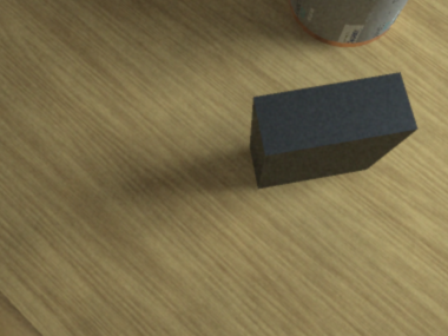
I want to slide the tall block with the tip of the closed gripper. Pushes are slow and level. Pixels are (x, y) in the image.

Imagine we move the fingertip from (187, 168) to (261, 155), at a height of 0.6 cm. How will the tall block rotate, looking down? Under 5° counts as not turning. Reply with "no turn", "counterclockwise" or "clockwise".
no turn
